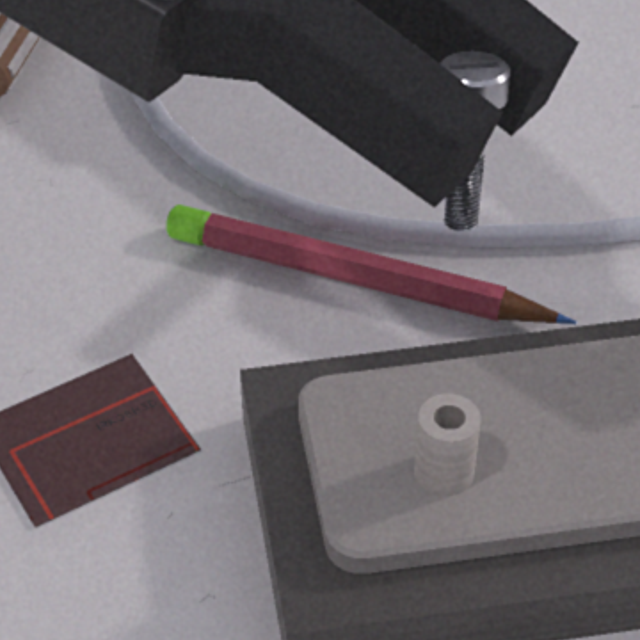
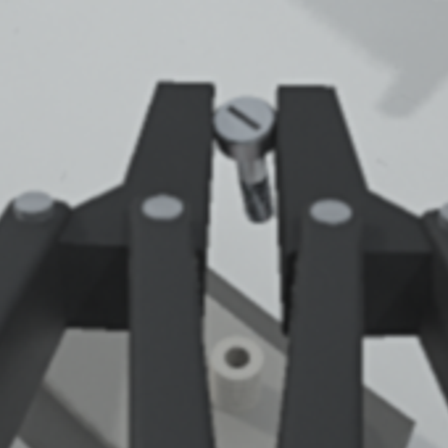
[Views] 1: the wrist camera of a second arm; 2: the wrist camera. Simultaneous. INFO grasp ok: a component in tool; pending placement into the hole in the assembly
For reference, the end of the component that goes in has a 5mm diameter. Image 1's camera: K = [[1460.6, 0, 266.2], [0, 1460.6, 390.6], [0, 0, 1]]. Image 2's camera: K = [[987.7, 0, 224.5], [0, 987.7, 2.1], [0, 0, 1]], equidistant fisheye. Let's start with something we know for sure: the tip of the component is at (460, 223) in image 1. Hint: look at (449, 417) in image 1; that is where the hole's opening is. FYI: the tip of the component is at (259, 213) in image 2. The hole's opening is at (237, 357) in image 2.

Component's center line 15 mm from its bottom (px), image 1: (468, 129)
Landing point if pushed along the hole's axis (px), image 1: (441, 427)
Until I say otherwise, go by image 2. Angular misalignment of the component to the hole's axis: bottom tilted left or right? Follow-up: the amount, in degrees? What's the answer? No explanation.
7.5 deg right
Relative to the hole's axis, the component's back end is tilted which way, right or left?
Left
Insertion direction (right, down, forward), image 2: [-0.01, 0.79, 0.61]
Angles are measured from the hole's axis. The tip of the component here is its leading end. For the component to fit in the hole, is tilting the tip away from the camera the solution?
No
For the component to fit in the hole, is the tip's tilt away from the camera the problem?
Yes
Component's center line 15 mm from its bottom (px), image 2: (250, 157)
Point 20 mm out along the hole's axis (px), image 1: (457, 334)
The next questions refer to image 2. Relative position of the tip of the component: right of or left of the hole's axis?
Right
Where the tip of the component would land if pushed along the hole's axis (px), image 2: (250, 356)
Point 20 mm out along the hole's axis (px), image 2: (239, 301)
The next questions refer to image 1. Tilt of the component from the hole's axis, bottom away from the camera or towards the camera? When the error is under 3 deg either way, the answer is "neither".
Towards
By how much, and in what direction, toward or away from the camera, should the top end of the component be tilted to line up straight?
9.3° toward the camera
